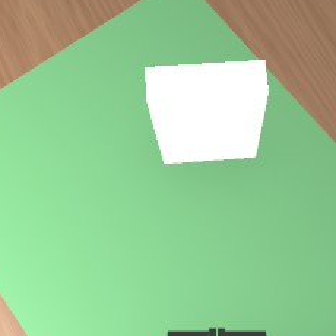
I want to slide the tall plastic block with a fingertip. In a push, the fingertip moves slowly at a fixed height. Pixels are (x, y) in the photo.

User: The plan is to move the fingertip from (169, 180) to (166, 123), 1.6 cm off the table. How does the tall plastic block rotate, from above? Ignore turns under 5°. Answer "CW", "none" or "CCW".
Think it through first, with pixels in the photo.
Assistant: In the photo, it goes mostly up.
The center of mass is at (208, 118). Projected to the push's height, it's at (208, 139).
The push's line passes left of the center of mass.
Pushing up, left of the center of mass, turns it clockwise.
Answer: CW
